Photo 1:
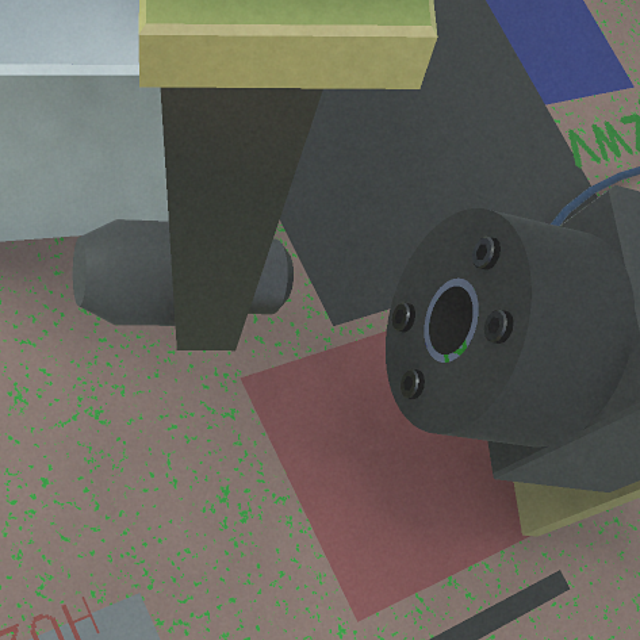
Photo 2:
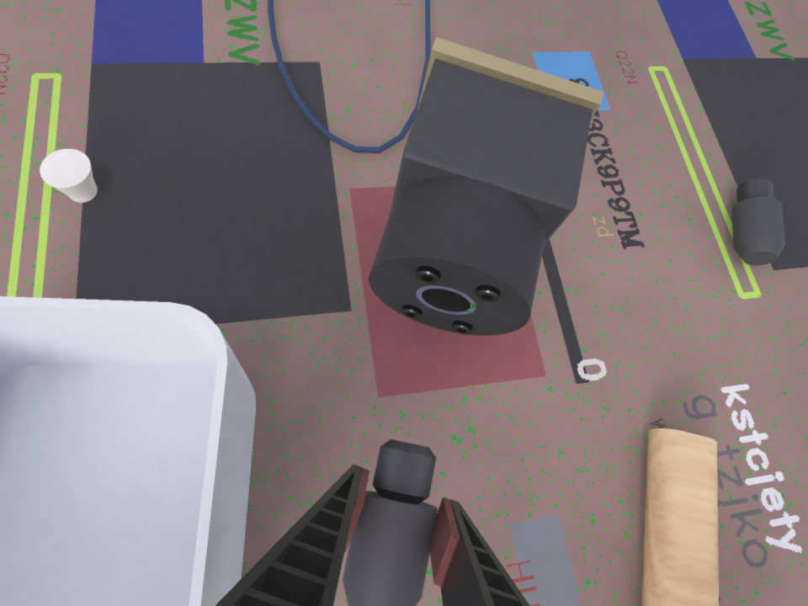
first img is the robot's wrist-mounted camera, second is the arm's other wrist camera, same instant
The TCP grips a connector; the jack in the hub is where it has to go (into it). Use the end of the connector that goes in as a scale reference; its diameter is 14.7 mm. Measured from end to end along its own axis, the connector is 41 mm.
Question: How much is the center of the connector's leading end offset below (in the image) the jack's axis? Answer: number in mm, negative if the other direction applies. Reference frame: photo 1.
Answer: -2.5

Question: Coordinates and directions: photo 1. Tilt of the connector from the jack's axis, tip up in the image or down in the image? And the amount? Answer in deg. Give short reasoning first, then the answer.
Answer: Tip at x=283, y=277
30 mm back along its center line: x=137, y=273
If it were straight, that would be at x=142, y=250
The difference has a component of 23.3 px down in the image
At about 5.38 px/mm, that's 23.3 / 5.38 = 4.3 mm
Its tail end leans asin(4.3 / 30) = 8° that way, so its tip points up in the image
So: up, 8°

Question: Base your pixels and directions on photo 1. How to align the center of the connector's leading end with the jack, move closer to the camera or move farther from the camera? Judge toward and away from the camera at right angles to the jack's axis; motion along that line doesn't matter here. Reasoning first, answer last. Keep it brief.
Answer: Photo 1: tip at x=283, y=277, jack at x=450, y=320
Photo 2: tip at x=409, y=443, jack at x=445, y=300
Let g be the gap along the axis, d the offset away from photo 1's camera, and s the offset downward in photo 1
s ≈ -2.5 mm
In photo 1 it looks 33.2 mm out along the axis: 0.81 g + 0.59 d = 33.2
In photo 2 it looks 0.4 mm across the axis (right is positive): -0.65 d + 0.76 s = 0.4
Solving: g = 43.6 mm, d = -3.5 mm
So: farther

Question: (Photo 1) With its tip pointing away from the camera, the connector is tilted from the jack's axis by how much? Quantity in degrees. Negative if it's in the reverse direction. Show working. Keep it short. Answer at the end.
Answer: If it were straight, the connector would be seen about 63° from end-on
It's seen about 67° from end-on
Its tail end leans 67 - 63 = 4° farther from the camera, so its tip points closer to the camera
So: -4
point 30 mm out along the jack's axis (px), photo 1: x=331, y=298
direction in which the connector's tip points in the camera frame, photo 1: [0.96, -0.02, 0.26]
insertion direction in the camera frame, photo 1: [0.93, 0.10, 0.35]
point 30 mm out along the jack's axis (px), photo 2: x=420, y=396
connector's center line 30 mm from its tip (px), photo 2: x=385, y=568
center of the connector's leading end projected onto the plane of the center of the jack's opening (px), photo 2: x=448, y=295
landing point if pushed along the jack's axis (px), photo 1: x=463, y=311

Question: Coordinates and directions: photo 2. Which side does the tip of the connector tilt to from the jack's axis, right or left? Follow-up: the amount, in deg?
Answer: left, 4°

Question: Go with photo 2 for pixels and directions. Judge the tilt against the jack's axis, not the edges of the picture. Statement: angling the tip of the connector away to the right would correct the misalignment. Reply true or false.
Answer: true
